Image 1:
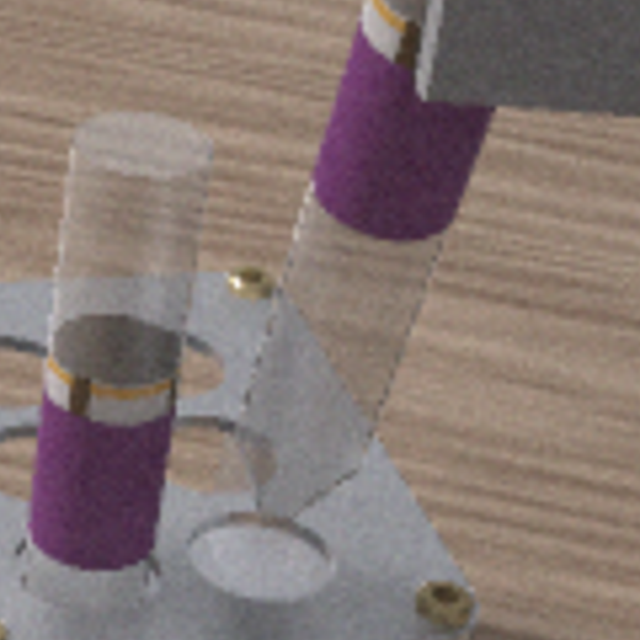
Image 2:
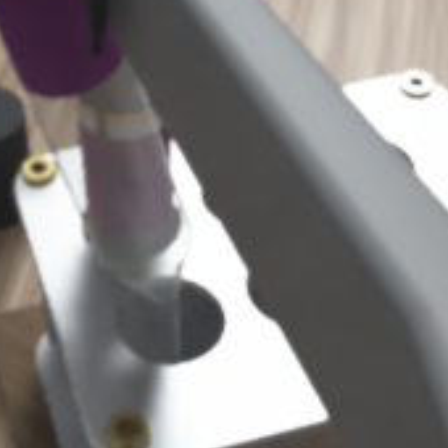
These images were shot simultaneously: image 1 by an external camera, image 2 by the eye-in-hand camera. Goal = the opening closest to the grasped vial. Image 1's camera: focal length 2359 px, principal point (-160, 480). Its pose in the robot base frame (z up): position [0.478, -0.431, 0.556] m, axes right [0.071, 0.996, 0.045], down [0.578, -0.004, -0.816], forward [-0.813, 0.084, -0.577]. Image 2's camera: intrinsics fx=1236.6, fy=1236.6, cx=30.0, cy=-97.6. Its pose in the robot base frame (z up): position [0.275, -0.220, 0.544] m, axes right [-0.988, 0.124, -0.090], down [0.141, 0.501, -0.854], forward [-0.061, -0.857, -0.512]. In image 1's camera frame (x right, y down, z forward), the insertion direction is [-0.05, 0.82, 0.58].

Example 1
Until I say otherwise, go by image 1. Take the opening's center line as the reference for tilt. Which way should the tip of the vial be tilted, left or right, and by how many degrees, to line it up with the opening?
Right, 5 degrees
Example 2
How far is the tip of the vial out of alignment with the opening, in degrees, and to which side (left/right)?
5 degrees, left
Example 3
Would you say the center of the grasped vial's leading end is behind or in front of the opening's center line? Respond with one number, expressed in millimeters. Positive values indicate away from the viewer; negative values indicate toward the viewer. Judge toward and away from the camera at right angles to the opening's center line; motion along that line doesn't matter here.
-0.5
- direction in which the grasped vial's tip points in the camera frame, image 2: [0.31, 0.79, 0.53]
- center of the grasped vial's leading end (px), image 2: (166, 294)
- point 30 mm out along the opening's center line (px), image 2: (164, 181)
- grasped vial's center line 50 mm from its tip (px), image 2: (75, 68)
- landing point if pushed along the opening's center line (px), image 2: (167, 322)
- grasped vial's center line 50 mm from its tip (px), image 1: (379, 207)
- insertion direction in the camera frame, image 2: [0.09, 0.85, 0.51]
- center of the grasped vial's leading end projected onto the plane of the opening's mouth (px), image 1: (266, 558)
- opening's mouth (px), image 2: (170, 318)
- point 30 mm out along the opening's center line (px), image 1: (299, 349)
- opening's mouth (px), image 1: (261, 555)
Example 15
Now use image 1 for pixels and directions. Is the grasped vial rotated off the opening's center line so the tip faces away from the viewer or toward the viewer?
away
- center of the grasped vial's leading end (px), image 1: (274, 516)
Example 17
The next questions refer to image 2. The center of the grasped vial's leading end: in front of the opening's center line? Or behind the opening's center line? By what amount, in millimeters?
in front, 0.7 mm
